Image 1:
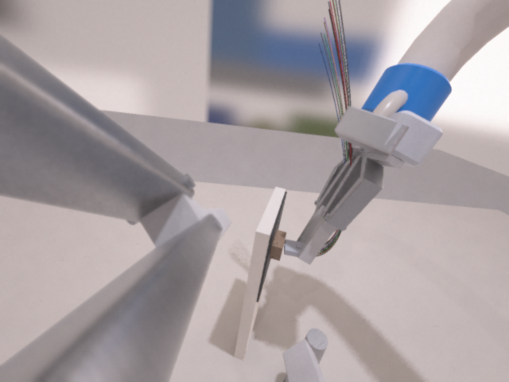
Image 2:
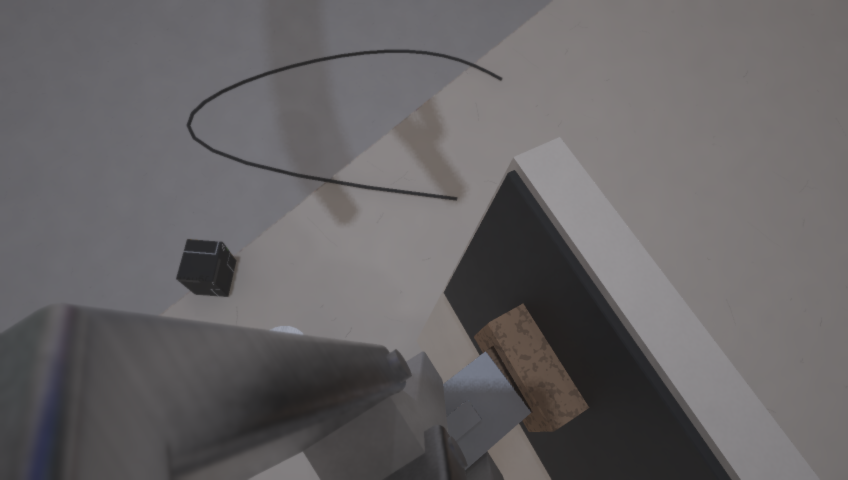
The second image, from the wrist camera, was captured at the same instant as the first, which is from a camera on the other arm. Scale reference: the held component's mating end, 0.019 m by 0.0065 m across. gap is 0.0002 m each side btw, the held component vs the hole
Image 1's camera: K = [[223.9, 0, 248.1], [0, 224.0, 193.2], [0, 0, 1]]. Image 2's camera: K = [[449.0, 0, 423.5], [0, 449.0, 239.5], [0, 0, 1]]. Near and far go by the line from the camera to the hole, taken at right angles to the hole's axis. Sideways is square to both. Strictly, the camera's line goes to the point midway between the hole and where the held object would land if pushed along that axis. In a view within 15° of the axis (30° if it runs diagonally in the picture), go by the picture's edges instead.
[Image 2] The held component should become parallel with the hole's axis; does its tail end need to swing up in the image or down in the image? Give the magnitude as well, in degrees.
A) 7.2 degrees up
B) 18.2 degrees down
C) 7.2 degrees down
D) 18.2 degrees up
A
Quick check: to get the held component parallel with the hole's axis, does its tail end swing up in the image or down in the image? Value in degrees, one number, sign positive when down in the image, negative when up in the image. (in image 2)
-7.2
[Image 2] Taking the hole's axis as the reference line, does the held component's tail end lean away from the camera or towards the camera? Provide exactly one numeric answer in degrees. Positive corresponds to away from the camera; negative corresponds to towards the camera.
-0.6
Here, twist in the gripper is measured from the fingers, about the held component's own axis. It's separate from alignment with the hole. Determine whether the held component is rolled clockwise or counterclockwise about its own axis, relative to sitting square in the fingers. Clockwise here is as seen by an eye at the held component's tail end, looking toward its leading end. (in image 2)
counterclockwise
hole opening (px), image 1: (283, 246)
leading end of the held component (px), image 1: (284, 246)
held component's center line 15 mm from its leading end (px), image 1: (297, 249)
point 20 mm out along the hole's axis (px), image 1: (301, 251)
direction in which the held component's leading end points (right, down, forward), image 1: [-0.98, -0.17, 0.09]
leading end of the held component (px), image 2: (505, 382)
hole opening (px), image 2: (508, 379)
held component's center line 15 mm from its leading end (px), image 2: (462, 417)
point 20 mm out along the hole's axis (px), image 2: (445, 417)
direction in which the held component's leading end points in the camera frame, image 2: [0.80, -0.50, 0.34]
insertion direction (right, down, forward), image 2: [0.87, -0.41, 0.29]
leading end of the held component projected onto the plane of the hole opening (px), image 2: (508, 379)
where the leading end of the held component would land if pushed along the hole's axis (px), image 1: (283, 246)
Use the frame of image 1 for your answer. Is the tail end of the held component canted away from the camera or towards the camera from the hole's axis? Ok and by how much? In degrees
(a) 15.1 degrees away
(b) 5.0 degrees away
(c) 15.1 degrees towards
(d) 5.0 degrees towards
b
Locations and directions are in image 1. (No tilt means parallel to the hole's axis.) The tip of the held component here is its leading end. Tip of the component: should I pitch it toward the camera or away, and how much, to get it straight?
Away, 5.0°
